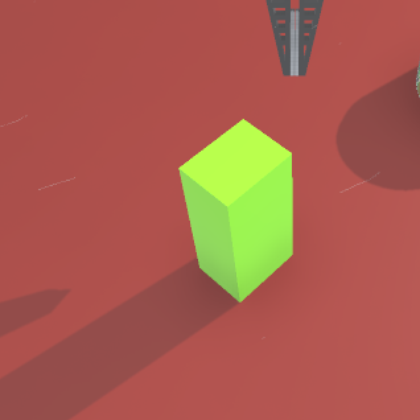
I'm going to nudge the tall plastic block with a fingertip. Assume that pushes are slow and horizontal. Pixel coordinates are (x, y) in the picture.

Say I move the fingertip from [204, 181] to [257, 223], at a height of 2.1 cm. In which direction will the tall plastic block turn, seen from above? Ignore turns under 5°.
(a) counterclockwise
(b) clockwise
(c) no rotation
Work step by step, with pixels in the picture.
In the picture, it goes mostly right.
The center of mass is at [241, 216]. Projected to the push's height, it's at [244, 241].
The push's line passes above the center of mass.
Pushing right, above the center of mass, turns it clockwise.
Answer: b
